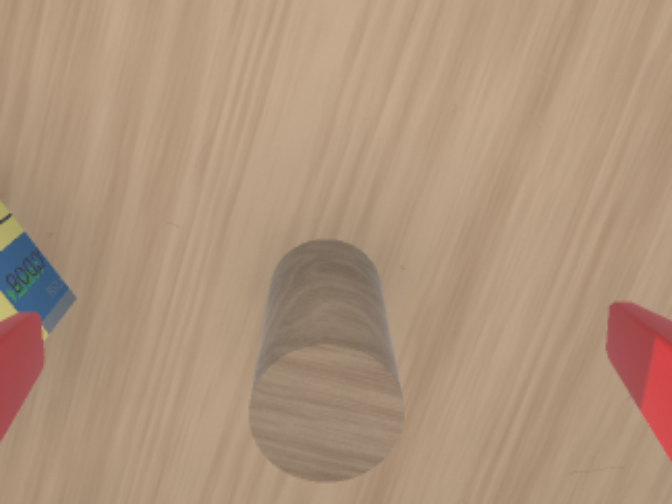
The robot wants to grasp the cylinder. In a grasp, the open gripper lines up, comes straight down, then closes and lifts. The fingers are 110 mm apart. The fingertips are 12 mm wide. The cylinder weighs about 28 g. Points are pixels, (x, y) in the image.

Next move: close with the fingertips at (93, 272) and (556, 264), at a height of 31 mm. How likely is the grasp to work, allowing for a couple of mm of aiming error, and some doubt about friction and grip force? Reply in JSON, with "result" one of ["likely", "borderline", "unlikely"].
{"result": "unlikely"}
